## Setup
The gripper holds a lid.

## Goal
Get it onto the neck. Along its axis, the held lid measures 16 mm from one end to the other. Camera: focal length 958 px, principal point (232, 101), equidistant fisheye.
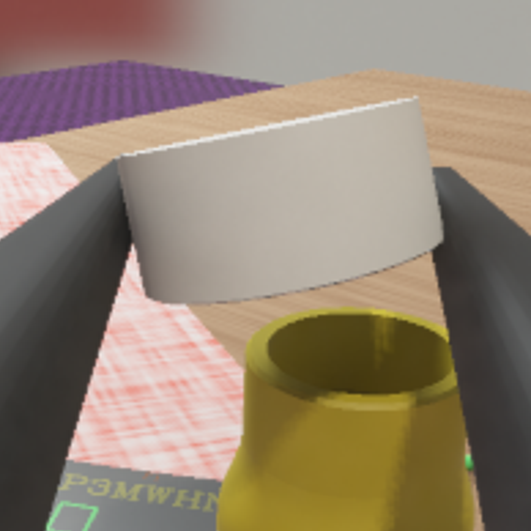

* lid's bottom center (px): (294, 265)
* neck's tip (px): (361, 350)
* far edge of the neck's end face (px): (361, 307)
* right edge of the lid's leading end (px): (443, 236)
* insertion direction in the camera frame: [-0.03, 0.98, 0.19]
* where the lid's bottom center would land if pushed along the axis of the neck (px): (287, 377)
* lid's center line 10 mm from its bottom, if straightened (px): (298, 181)
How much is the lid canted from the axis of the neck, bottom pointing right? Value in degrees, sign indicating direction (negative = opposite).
14
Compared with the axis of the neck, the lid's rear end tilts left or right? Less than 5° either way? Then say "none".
left
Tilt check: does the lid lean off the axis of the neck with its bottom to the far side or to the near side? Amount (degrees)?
near side, 10°
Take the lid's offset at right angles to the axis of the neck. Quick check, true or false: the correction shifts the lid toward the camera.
False
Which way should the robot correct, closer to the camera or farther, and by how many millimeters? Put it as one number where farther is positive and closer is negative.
+9 mm
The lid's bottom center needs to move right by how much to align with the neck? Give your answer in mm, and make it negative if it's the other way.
9
